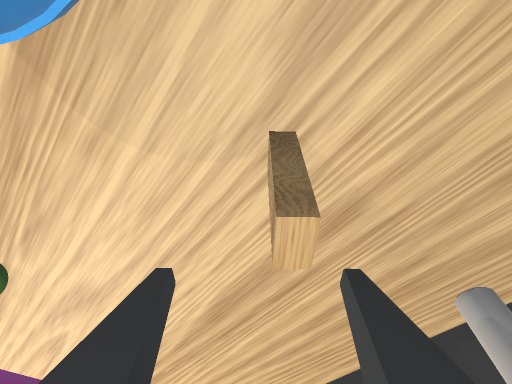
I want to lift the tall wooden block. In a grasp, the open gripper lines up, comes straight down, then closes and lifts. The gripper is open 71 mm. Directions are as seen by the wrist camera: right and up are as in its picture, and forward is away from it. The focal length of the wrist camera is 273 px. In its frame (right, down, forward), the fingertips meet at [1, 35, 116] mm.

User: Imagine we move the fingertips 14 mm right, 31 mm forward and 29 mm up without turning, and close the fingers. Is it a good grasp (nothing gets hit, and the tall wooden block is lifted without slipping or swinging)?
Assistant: Yes.
